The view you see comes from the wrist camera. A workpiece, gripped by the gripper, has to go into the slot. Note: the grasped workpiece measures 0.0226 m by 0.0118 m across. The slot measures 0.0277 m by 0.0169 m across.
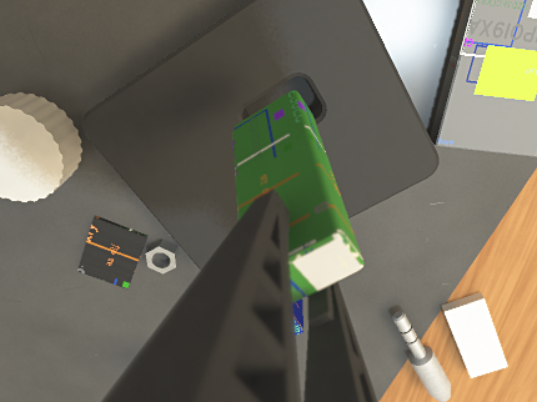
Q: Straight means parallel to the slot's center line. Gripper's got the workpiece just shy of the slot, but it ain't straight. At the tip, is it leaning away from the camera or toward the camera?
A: Toward
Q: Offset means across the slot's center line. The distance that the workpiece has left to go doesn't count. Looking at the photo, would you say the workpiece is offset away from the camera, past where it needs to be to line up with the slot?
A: No
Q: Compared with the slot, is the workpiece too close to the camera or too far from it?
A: Too close
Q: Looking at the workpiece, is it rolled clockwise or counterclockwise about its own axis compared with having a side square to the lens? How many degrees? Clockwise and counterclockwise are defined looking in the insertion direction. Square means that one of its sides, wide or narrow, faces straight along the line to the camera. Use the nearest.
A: Counterclockwise, 22 deg
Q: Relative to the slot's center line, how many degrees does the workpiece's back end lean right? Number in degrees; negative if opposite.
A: 10
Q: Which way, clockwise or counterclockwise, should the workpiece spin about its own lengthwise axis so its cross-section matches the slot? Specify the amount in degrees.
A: 0 deg
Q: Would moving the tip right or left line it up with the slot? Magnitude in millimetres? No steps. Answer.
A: Right, 2.6 mm
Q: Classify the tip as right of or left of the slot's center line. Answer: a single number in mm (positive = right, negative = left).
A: -2.6
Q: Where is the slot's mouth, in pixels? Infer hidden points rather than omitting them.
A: (281, 113)
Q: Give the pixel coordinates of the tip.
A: (272, 122)
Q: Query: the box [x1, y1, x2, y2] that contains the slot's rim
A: [241, 77, 322, 147]
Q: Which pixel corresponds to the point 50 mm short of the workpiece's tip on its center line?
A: (295, 235)
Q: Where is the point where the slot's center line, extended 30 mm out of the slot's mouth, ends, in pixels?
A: (278, 141)
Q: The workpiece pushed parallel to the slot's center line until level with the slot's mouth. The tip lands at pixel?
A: (276, 96)
